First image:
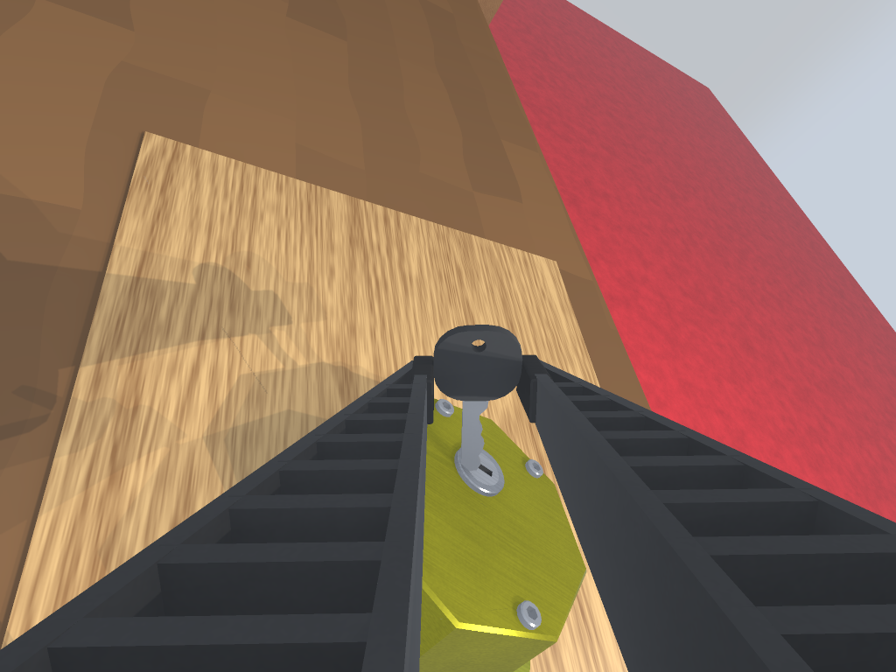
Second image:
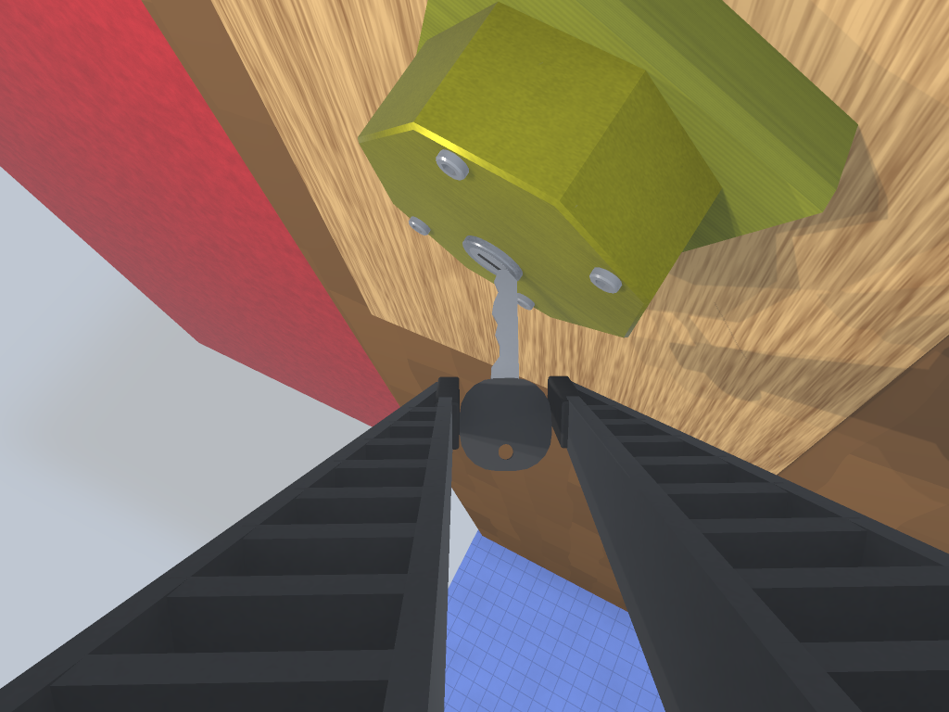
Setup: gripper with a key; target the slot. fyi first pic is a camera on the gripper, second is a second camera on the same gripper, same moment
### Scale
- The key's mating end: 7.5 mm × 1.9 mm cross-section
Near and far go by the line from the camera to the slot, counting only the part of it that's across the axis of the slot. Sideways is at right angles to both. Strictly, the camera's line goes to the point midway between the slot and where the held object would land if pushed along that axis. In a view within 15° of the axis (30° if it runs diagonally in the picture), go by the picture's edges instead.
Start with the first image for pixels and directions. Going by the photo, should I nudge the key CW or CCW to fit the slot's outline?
Nudge it 13° CW.
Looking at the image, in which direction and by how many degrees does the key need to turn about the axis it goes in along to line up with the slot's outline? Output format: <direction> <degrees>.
clockwise 13
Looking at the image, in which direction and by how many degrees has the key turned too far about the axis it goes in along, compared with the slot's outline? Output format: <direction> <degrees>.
counterclockwise 13
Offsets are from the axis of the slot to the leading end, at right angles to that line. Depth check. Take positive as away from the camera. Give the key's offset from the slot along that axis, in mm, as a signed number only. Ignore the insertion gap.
-5.0
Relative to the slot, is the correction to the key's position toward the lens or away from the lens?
Away from the lens
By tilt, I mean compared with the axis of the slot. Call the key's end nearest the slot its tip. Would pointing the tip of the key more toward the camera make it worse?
No
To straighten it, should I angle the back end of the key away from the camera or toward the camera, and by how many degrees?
Away from the camera, 22 degrees
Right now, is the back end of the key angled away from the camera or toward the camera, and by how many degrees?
Toward the camera, 22 degrees
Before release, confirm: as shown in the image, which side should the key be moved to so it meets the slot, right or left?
Right
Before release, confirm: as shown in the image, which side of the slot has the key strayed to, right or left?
Left
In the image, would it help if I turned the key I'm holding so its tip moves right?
No
